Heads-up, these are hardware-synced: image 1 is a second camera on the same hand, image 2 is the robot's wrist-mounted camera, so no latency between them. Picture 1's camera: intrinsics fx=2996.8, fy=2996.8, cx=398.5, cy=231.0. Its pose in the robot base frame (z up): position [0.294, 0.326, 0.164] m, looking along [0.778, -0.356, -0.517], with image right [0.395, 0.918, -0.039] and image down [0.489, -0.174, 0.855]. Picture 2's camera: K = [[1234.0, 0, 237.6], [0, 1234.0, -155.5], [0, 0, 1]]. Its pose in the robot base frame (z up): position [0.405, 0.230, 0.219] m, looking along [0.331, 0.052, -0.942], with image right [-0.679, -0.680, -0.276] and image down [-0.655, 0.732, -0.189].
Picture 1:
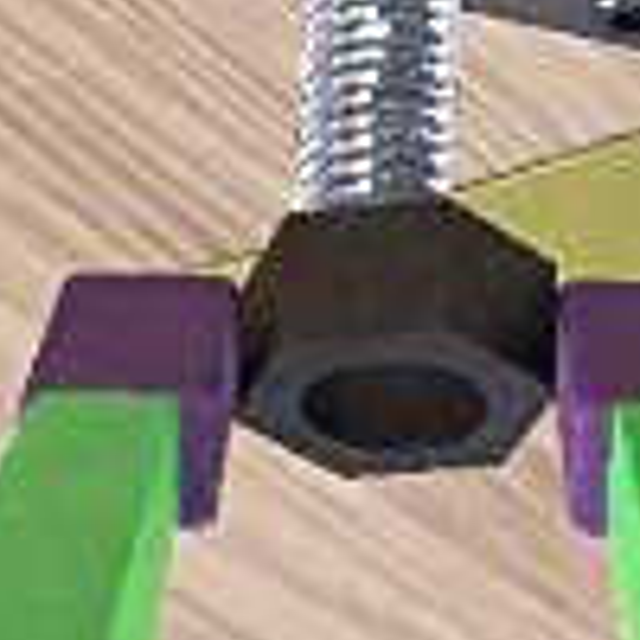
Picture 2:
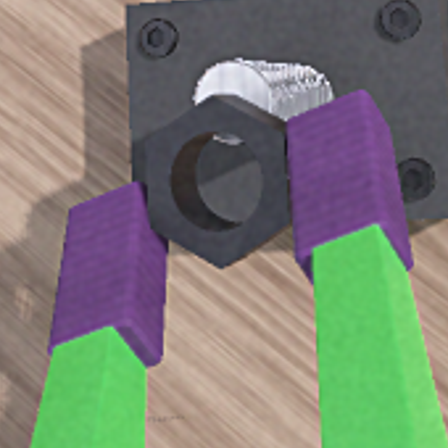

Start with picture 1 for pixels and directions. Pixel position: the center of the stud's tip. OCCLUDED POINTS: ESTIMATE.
(367, 314)
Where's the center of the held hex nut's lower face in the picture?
(396, 275)
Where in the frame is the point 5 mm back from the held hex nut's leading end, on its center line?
(395, 352)
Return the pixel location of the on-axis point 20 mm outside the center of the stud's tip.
(352, 625)
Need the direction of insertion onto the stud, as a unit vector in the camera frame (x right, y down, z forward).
[0.04, -0.85, 0.52]
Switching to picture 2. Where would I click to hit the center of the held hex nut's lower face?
(238, 174)
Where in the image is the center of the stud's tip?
(232, 101)
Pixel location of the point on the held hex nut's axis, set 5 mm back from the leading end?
(225, 178)
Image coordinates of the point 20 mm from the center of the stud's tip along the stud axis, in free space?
(177, 103)
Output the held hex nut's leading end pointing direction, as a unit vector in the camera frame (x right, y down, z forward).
[0.30, 0.17, 0.94]
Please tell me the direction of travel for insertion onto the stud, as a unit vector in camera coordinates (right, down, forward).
[0.28, 0.19, 0.94]
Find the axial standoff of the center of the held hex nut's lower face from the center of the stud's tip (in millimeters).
2 mm
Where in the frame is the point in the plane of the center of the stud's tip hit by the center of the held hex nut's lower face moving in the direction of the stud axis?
(243, 173)
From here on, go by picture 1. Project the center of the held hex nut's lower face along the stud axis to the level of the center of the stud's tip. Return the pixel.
(397, 245)
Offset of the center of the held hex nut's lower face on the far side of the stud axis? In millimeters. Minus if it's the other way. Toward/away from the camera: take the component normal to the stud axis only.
-8
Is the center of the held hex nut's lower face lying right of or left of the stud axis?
Right
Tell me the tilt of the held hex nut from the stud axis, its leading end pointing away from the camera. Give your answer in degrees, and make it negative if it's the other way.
0.5
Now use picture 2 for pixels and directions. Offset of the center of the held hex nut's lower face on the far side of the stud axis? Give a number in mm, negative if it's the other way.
0
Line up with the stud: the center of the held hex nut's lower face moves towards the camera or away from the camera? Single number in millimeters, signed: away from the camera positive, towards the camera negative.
0
